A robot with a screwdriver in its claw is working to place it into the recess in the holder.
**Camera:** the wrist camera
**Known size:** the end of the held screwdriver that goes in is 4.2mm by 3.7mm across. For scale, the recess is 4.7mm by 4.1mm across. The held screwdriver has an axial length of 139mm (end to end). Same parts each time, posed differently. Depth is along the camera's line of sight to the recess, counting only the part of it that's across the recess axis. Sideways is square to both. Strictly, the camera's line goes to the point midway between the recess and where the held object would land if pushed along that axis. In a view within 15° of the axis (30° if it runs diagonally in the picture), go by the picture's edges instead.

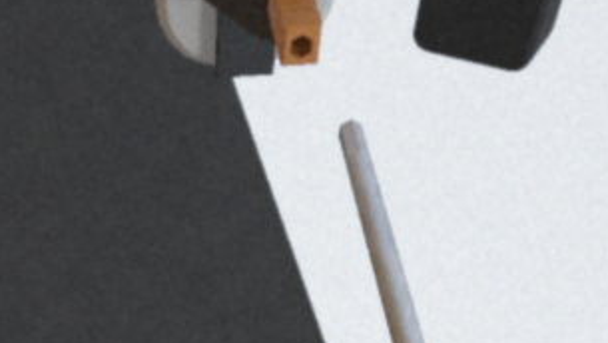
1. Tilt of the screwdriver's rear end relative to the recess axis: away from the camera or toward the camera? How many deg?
0°
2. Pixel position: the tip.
(349, 129)

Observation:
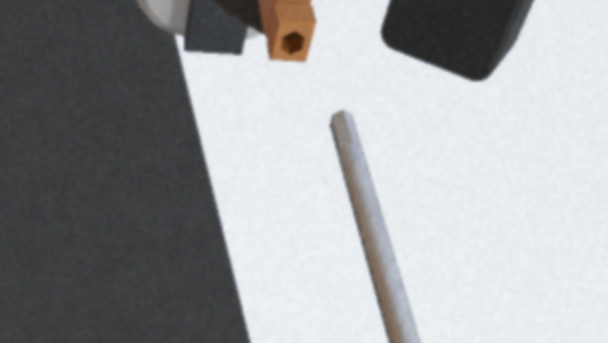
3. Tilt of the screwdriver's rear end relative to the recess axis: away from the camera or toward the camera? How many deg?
Toward, 1°
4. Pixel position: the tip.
(340, 119)

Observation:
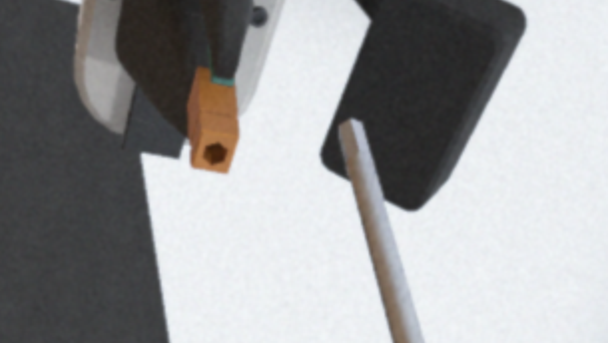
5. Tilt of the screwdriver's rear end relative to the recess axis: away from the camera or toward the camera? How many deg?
Away, 2°
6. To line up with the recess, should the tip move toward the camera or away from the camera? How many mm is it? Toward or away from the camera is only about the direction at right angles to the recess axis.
Away, 0.4 mm
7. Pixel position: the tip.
(349, 129)

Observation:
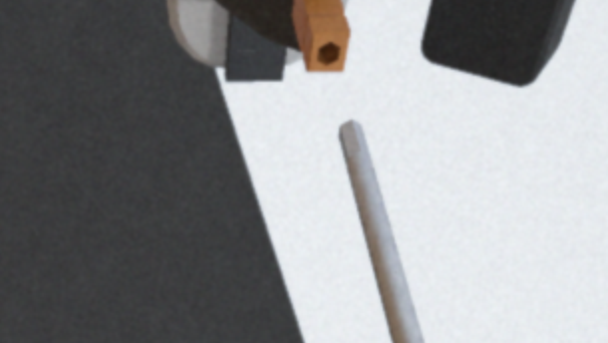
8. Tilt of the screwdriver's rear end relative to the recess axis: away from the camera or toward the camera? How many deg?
0°
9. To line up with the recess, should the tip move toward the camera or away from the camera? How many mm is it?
0.0 mm
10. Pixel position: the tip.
(349, 129)

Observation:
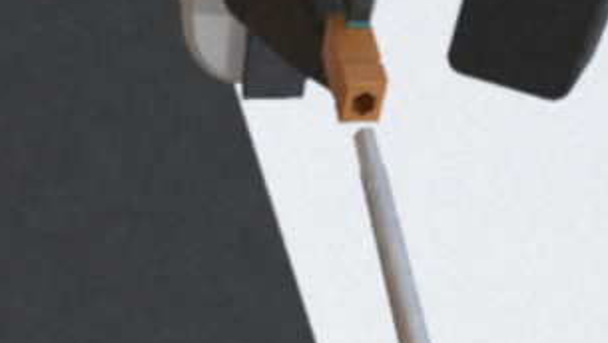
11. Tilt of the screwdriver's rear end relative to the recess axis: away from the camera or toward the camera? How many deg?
Toward, 3°
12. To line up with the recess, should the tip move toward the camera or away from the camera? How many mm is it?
Toward, 2.7 mm
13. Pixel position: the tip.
(364, 136)

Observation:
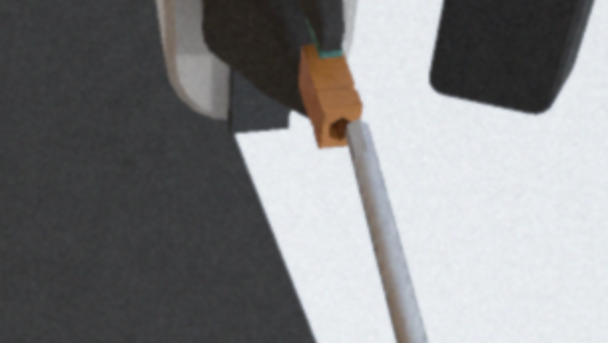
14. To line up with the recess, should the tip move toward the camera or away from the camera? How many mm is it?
Away, 2.6 mm
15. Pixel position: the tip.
(356, 129)

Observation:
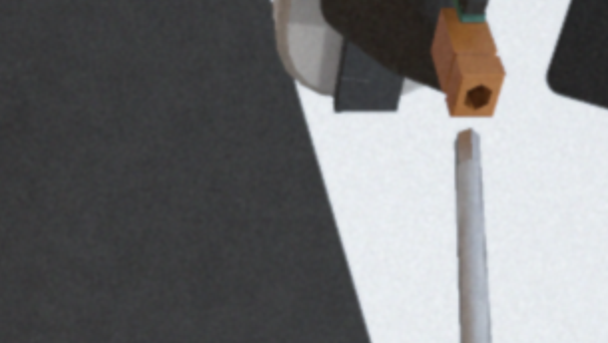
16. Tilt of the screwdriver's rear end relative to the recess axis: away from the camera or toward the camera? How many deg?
Toward, 4°
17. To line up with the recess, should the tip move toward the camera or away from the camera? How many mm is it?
Toward, 6.1 mm
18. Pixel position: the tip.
(466, 137)

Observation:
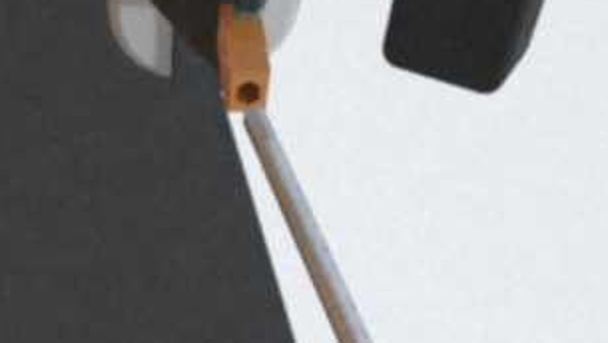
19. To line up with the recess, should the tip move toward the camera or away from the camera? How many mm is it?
Away, 1.3 mm
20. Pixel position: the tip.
(253, 115)
